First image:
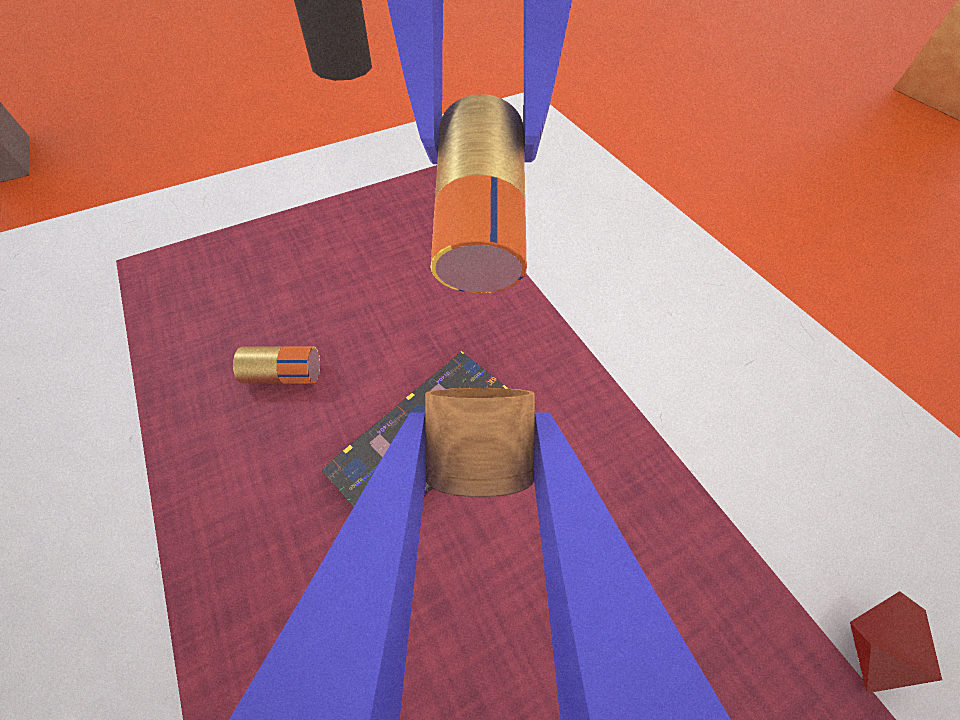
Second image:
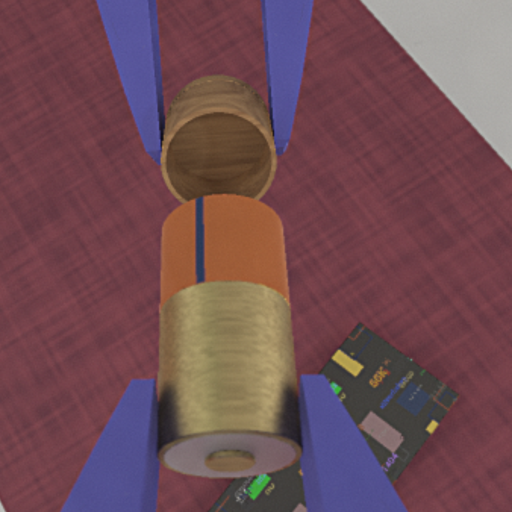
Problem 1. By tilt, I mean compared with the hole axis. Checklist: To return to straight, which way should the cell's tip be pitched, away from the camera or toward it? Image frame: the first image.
The tip should be pitched 22° away from the camera.
